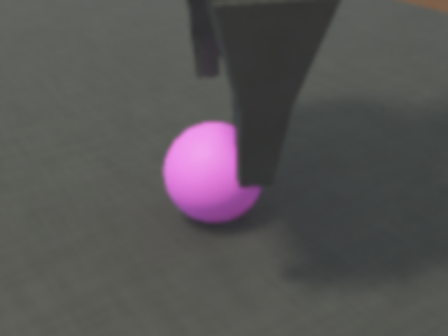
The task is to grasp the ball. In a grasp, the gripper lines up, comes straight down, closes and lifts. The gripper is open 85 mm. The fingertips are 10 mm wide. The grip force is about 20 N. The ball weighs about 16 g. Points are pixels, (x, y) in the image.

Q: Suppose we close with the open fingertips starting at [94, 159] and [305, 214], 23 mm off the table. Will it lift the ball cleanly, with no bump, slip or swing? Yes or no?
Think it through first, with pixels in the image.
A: Way in: clear.
The fingers overlap it by 9 mm from their tips.
They only catch its edge, so the first finger pushes it aside.
Answer: No
